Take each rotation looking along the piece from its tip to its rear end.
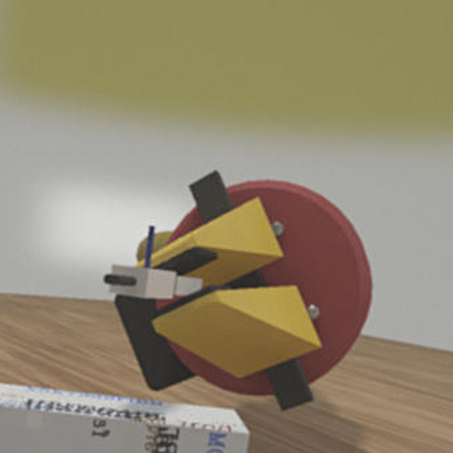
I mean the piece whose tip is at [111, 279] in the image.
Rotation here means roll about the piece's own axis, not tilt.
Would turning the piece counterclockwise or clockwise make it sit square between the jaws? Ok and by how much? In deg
Counterclockwise, 31 degrees
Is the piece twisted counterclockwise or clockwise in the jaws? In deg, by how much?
Clockwise, 31 degrees
